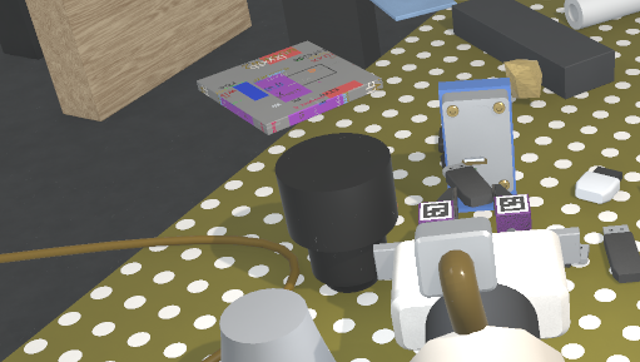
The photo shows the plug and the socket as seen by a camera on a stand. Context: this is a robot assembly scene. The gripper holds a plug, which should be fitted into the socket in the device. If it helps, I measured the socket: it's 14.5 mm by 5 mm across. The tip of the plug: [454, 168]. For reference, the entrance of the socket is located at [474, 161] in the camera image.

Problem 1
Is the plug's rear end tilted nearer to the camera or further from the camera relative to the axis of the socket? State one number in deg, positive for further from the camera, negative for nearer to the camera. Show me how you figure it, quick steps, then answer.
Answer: Tip at [454, 168]
30 mm back along its center line: [471, 188]
If it were straight, that would be at [454, 196]
The difference has a component of 5.9 px nearer to the camera
At about 1.58 px/mm, that's 5.9 / 1.58 = 3.7 mm
Its rear end leans asin(3.7 / 30) = 7° that way, so its tip points further from the camera
Answer: -7
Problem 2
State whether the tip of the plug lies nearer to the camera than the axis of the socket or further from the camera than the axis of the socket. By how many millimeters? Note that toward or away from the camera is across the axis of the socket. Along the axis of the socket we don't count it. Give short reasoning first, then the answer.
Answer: Tip at [454, 168], socket at [474, 161]
Gap along the axis ≈ 2.5 mm
Pushed straight in, it lands at [454, 165]
Its miss has a component of 4.1 px further from the camera
Scale that way ≈ 1.53 px/mm
Offset = 4.1 / 1.53 = 2.7 mm
Answer: further, 2.7 mm
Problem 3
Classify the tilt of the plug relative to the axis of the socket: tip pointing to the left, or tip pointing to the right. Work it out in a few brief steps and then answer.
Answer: Tip at [454, 168]
30 mm back along its center line: [471, 188]
If it were straight, that would be at [454, 196]
The difference has a component of 17.2 px to the right
At about 1.87 px/mm, that's 17.2 / 1.87 = 9.2 mm
Its rear end leans asin(9.2 / 30) = 18° that way, so its tip points to the left
Answer: left
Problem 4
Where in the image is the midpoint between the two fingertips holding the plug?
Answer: [474, 192]
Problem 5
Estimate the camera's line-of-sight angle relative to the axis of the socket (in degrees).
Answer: 31°
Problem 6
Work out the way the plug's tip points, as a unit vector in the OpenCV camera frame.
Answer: [-0.37, -0.41, 0.83]
